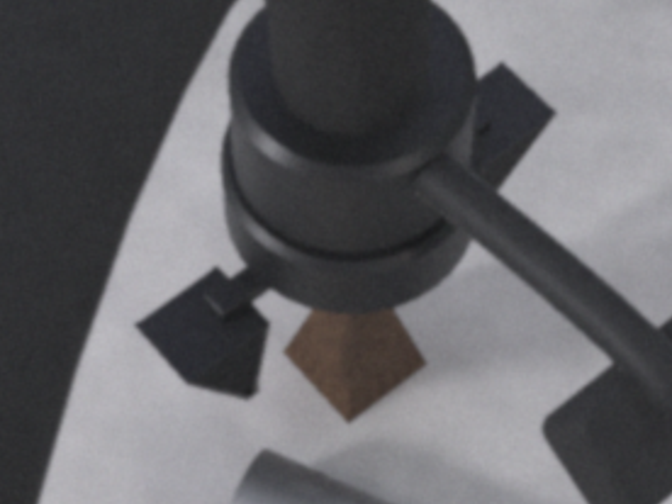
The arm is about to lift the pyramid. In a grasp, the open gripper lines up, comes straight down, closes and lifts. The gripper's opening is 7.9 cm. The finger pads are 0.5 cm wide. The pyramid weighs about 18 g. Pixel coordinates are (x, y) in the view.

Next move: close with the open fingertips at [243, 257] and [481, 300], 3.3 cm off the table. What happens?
It slips out as the fingers close.
